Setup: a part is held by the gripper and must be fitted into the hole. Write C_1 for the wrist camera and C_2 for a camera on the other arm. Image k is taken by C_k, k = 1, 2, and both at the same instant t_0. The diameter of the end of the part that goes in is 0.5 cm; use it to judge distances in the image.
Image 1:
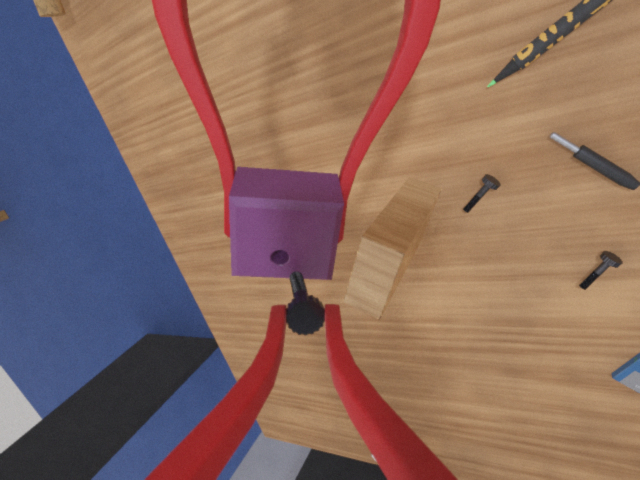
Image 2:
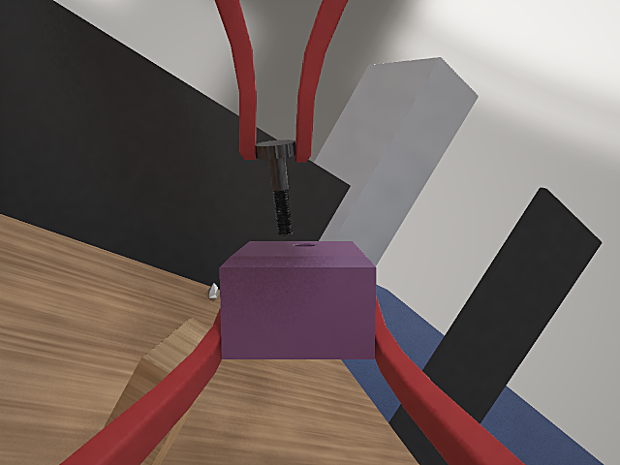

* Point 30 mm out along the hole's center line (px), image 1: (276, 320)
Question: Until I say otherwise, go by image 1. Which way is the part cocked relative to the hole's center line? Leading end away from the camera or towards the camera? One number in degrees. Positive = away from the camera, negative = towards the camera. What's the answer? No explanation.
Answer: +14.9
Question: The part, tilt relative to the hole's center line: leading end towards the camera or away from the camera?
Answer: Away
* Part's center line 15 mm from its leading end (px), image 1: (301, 296)
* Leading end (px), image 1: (296, 277)
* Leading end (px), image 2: (285, 233)
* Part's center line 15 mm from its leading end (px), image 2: (280, 187)
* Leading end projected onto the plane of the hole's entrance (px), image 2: (285, 242)
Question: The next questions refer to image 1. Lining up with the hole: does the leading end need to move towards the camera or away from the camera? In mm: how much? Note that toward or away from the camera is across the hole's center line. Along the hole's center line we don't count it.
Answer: 6.4 mm towards
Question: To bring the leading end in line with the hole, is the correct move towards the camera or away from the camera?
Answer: Towards
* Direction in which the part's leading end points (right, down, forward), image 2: [0.08, 0.93, 0.36]
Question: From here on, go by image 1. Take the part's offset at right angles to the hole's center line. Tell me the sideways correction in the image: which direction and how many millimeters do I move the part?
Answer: Left, 5.9 mm
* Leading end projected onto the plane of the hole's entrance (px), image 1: (296, 272)
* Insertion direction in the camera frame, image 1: [-0.06, -0.57, 0.82]
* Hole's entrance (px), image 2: (304, 244)
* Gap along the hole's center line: 2.9 mm
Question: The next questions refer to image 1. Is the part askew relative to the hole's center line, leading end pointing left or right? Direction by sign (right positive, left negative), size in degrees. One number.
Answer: -5.4
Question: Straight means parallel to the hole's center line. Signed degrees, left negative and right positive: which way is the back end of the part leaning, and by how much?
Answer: +5.4°
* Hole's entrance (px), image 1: (280, 258)
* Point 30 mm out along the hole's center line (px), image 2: (304, 143)
